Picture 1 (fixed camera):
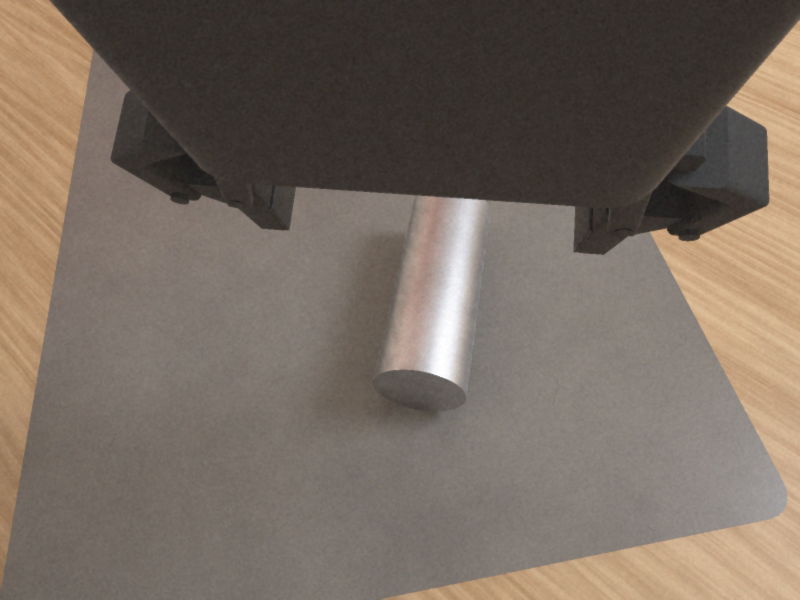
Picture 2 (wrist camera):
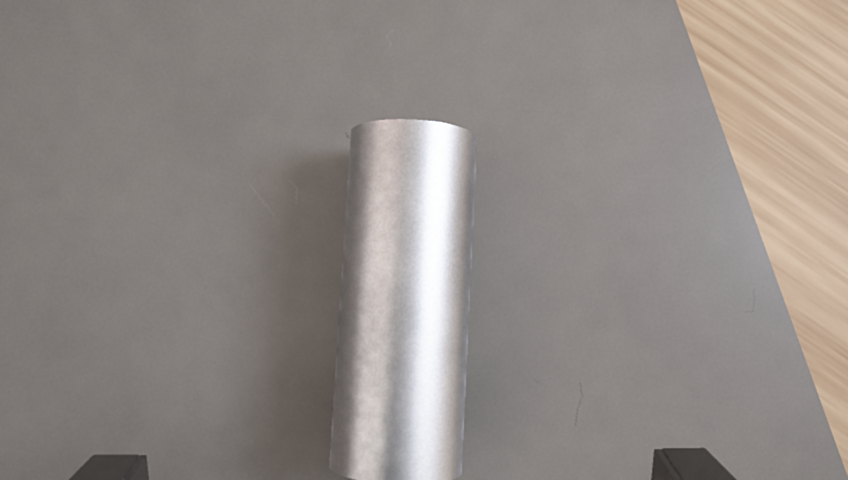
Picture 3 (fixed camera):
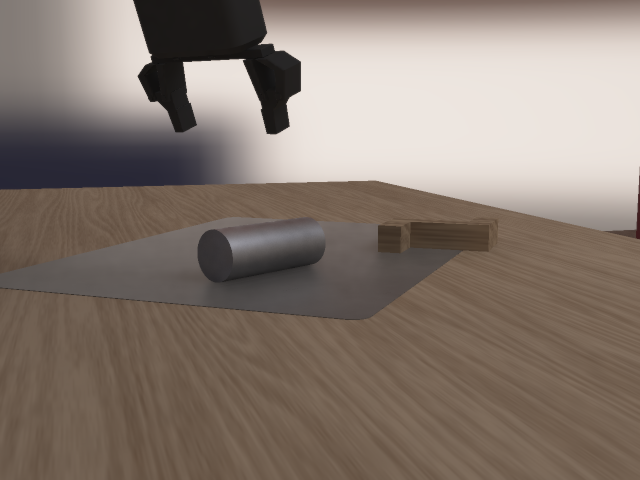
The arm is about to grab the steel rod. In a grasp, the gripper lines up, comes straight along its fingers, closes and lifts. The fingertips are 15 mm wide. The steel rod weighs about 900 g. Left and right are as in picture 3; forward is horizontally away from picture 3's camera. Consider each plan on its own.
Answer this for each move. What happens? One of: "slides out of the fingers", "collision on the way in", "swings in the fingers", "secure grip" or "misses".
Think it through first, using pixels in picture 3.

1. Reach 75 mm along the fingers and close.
Open fingertips: (216, 219) and (298, 227)
Their height above the table: 39 mm
Way in: clear.
The fingers overlap it by 2 mm from their tips.
They meet a corner or a slope.
That's too steep for friction to hold.
Answer: slides out of the fingers

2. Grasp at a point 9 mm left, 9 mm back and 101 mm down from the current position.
Open fingertips: (180, 264) and (261, 277)
Their height above the table: 8 mm
Way in: clear.
The fingers overlap it by 29 mm from their tips.
Width at the pads: 38 mm
Once gripped, the pads press on it head-on.
Weight: about 900 g
Center of mass: (263, 248)
That's more twist than the pads can resist.
Answer: swings in the fingers

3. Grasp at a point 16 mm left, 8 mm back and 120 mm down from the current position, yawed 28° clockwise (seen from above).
Open fingertips: (194, 284) and (226, 306)
Their height above the table: -10 mm
Way in: a finger hits the table at (210, 294).
Answer: collision on the way in

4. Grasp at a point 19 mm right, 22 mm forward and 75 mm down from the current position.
Open fingertips: (221, 224) and (302, 233)
Their height above the table: 34 mm
Way in: clear.
The fingers overlap it by 7 mm from their tips.
They meet a corner or a slope.
That's too steep for friction to hold.
Answer: slides out of the fingers

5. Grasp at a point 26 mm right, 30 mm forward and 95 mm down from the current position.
Open fingertips: (231, 248) and (312, 259)
Their height above the table: 14 mm
Way in: clear.
The fingers overlap it by 28 mm from their tips.
Width at the pads: 39 mm
Once gripped, the pads press on it head-on.
Weight: about 900 g
Center of mass: (263, 248)
The pads can hold that.
Answer: secure grip

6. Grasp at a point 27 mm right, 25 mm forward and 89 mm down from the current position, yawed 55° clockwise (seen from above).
Open fingertips: (264, 255) and (277, 238)
Their height above the table: 21 mm
Way in: a finger hits the steel rod at (283, 229).
Answer: collision on the way in
